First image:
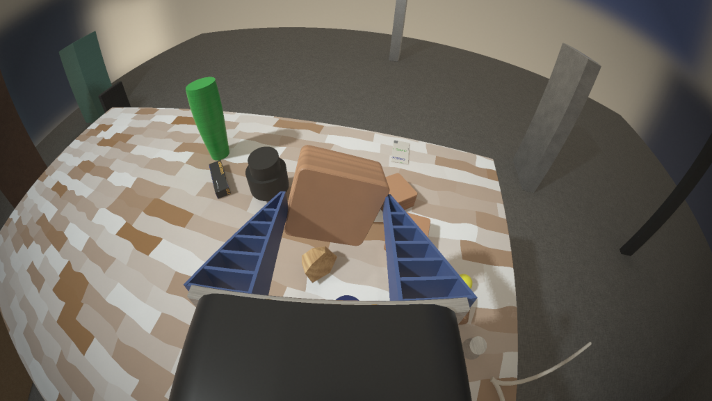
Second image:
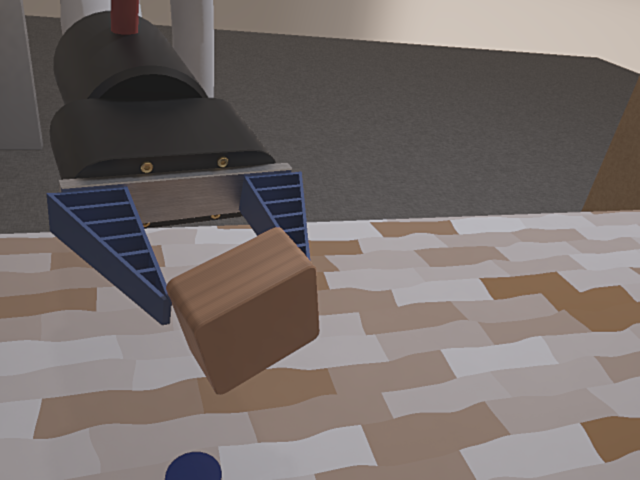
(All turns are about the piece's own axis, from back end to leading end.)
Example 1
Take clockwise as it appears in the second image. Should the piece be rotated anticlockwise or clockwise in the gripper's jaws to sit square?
clockwise
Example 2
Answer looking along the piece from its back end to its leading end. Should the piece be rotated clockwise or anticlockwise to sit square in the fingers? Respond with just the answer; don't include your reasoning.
anticlockwise
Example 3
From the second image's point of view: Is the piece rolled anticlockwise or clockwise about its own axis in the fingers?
anticlockwise
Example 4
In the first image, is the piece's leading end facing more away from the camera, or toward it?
away
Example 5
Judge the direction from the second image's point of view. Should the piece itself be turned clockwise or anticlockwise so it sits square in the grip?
clockwise
